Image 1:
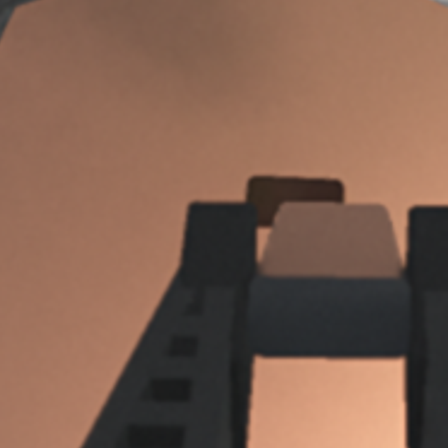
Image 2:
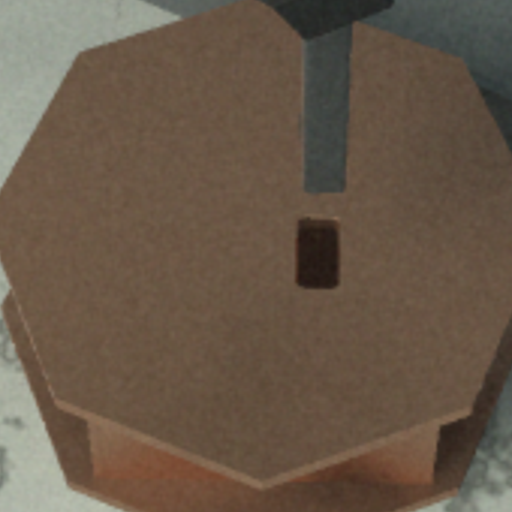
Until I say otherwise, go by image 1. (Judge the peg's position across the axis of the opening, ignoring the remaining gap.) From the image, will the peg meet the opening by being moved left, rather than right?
Yes

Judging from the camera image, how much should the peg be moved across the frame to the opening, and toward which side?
3.3 mm toward the left

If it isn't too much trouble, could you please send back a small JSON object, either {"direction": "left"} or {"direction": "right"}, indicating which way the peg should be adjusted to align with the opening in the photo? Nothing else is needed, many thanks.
{"direction": "left"}

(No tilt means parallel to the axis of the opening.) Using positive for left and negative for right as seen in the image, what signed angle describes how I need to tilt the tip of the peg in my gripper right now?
4°

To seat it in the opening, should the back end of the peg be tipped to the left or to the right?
right
